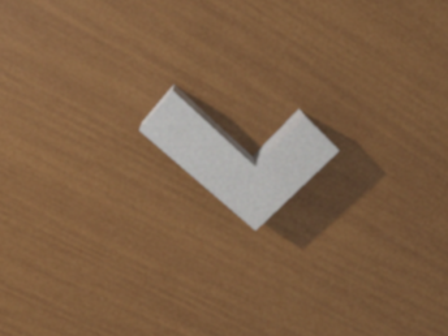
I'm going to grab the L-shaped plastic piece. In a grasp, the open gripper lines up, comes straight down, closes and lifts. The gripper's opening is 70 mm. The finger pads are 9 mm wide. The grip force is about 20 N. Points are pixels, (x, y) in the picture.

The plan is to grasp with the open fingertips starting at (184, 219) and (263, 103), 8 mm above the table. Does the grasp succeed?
Yes
